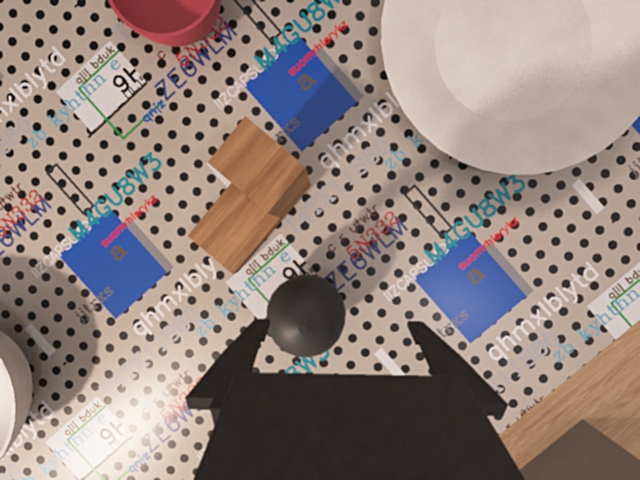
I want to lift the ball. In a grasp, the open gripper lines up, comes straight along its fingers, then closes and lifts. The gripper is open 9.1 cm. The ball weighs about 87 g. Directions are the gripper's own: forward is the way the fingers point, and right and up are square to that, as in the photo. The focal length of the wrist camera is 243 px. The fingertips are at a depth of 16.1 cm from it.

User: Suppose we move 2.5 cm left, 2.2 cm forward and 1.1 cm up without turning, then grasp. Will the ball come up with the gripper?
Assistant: No.
